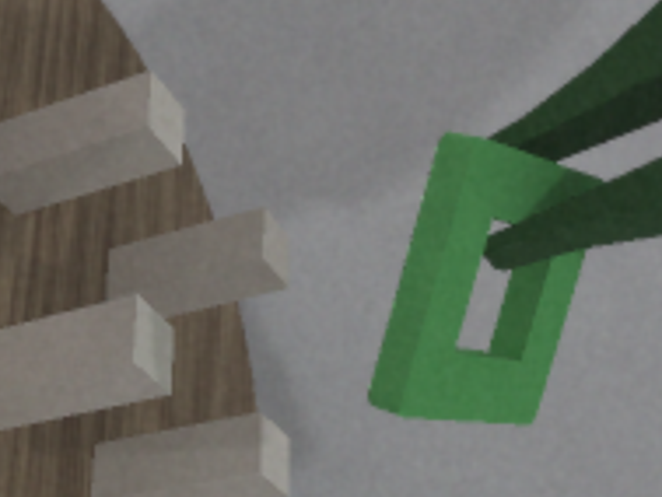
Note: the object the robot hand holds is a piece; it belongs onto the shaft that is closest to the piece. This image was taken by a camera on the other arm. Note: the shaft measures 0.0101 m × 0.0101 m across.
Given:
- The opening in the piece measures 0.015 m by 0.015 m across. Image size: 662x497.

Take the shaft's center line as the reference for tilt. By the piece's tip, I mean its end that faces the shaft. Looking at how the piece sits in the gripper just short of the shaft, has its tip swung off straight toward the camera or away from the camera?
Its tip has swung 20° away from the camera.

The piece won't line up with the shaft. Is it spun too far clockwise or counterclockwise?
It's spun 23° too far counterclockwise.

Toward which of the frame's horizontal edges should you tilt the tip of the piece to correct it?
Toward the bottom edge

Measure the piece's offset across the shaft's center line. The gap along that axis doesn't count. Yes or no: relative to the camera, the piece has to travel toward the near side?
No

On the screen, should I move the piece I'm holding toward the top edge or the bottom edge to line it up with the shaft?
top

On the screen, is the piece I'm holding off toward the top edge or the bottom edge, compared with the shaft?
bottom
